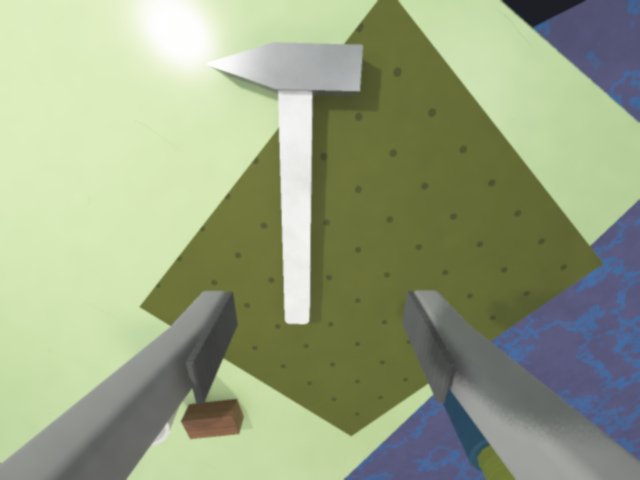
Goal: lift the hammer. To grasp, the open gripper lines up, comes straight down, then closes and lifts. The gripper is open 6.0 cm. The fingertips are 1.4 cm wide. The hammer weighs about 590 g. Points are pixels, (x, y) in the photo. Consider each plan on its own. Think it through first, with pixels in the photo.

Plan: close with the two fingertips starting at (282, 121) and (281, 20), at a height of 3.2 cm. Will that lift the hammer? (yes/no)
Way in: clear.
Between the pads: nothing. They close 0.4 cm short of it.
Answer: no

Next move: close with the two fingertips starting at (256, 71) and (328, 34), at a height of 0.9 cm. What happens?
Way in: a finger hits the hammer at (253, 76).
Answer: A finger hits the hammer on the way in.
